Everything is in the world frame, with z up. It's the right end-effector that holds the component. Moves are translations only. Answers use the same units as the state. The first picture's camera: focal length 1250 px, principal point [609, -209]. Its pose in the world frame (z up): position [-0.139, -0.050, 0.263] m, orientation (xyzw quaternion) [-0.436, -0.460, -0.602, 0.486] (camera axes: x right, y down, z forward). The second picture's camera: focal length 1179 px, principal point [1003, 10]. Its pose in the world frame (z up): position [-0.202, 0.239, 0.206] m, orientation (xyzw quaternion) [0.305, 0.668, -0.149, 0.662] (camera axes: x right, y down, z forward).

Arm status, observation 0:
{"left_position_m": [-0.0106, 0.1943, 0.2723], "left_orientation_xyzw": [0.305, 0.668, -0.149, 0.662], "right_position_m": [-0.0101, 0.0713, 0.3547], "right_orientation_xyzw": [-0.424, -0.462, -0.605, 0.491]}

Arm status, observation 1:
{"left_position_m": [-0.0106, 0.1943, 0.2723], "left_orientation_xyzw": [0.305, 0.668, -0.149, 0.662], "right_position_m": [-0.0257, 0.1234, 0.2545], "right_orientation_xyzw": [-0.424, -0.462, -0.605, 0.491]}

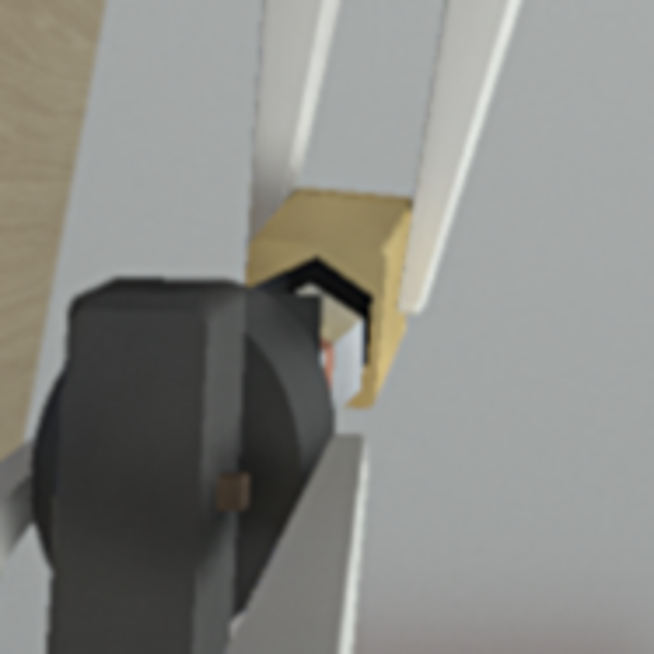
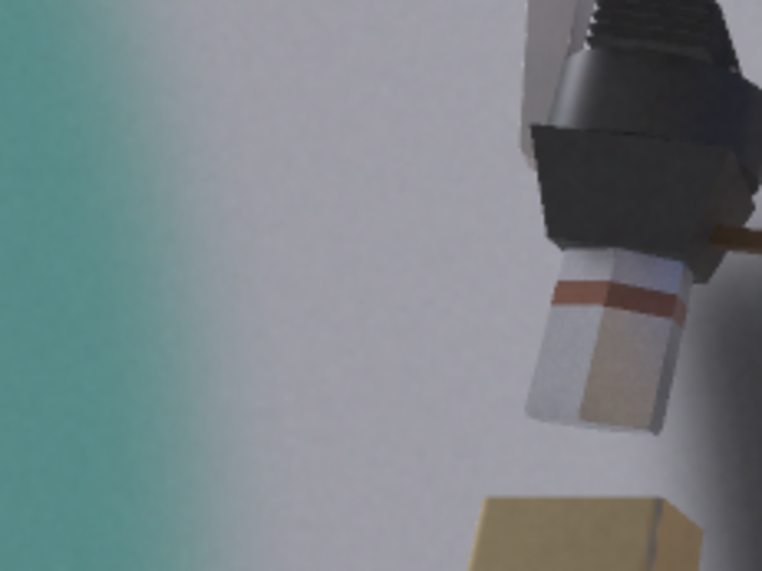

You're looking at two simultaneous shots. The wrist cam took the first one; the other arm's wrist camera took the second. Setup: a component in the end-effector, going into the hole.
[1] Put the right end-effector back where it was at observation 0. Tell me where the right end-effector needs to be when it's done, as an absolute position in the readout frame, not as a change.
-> [-0.0101, 0.0713, 0.3547]

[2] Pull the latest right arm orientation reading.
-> [-0.424, -0.462, -0.605, 0.491]
